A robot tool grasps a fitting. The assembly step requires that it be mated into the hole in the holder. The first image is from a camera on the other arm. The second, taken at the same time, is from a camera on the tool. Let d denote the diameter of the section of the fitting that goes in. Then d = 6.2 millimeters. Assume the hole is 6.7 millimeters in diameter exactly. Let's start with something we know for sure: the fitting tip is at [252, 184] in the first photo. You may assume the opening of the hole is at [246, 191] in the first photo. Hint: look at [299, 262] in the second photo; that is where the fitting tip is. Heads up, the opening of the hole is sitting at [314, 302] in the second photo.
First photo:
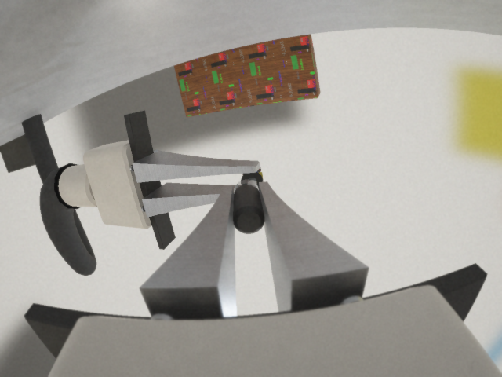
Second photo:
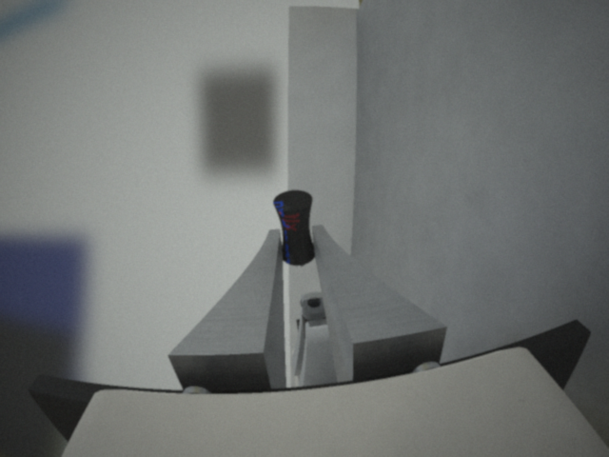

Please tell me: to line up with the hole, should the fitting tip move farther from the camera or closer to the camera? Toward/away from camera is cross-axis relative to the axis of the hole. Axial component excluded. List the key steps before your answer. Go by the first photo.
The first photo: tip at [252, 184], hole at [246, 191]
The second photo: tip at [299, 262], hole at [314, 302]
Let g be the gap along the axis, d the offset away from the first photo's camera, and s the offset to the right in the first photo
s ≈ 3.8 mm
In the first photo it looks 4.1 mm out along the axis: 0.36 g - 0.93 d + 0.04 s = 4.1
In the second photo it looks 17.4 mm out along the axis: 0.61 g - 0.06 d + 0.79 s = 17.4
Solving: g = 24.1 mm, d = 5.1 mm
Answer: closer

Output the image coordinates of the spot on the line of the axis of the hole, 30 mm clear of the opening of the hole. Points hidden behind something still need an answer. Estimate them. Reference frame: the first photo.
[244, 174]

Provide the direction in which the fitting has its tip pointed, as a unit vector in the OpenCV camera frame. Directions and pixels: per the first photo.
[0.02, 0.35, -0.94]

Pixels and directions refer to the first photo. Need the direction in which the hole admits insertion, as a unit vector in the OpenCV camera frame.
[0.05, 0.35, -0.94]

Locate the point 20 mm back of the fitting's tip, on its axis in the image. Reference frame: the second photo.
[295, 225]

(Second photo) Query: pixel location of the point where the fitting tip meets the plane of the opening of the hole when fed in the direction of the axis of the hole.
[302, 297]

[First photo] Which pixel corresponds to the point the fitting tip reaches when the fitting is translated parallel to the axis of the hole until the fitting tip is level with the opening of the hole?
[254, 199]

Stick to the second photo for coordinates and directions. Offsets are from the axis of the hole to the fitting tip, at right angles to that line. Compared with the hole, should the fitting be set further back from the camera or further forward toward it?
Further forward

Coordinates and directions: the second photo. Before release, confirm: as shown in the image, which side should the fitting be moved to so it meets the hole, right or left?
Right

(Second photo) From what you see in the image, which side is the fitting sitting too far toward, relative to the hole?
The left
